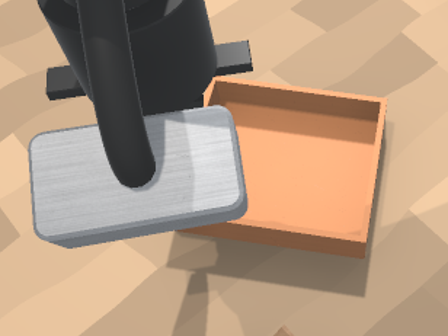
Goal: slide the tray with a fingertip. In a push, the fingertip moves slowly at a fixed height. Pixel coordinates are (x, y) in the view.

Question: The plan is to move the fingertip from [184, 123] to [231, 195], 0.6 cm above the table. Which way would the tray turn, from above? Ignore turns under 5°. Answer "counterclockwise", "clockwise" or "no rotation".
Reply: counterclockwise
